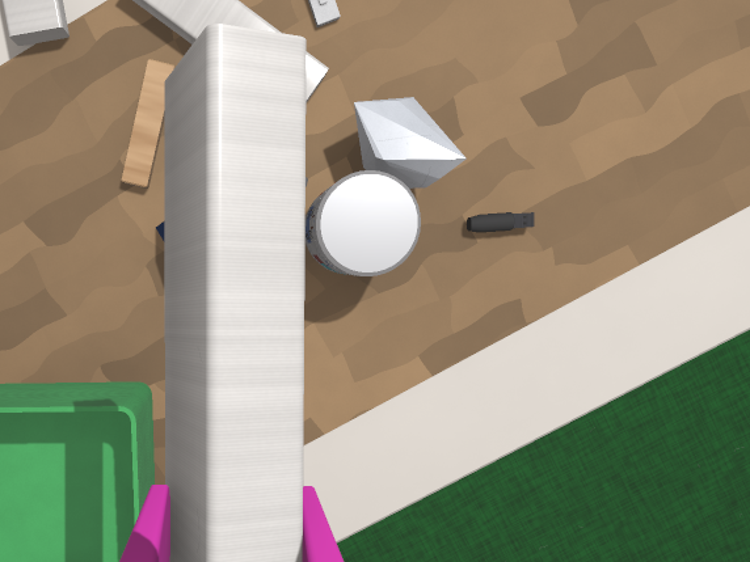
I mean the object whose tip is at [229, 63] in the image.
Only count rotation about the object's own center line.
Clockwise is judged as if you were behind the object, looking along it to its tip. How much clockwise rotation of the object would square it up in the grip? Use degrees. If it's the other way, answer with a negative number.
-20
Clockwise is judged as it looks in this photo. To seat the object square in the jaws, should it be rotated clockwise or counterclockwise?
counterclockwise
